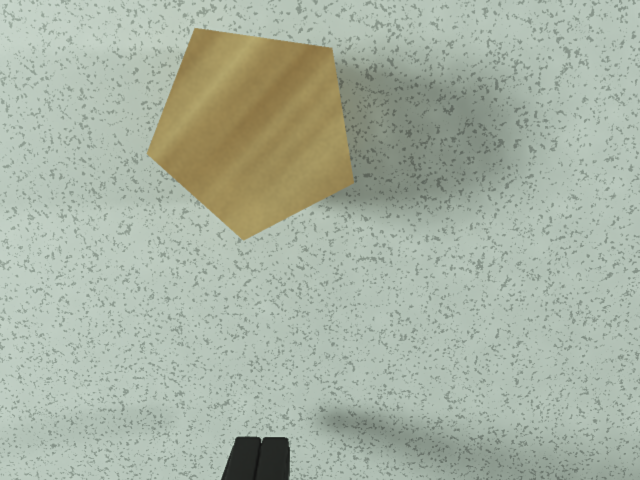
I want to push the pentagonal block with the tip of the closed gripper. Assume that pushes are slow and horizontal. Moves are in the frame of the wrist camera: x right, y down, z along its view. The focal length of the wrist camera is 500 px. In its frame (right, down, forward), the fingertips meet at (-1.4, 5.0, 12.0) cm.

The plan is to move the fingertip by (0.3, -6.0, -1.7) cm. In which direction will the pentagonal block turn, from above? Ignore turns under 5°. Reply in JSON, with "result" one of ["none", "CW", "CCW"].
{"result": "none"}
